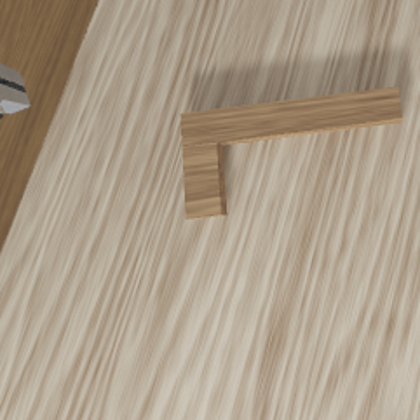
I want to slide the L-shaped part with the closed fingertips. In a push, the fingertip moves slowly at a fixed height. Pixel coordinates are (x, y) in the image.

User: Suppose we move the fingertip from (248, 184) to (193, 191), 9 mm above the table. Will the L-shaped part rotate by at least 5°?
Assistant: Yes

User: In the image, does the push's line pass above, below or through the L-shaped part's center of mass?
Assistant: Below it

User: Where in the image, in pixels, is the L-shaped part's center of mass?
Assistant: (272, 133)

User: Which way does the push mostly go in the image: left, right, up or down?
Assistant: left
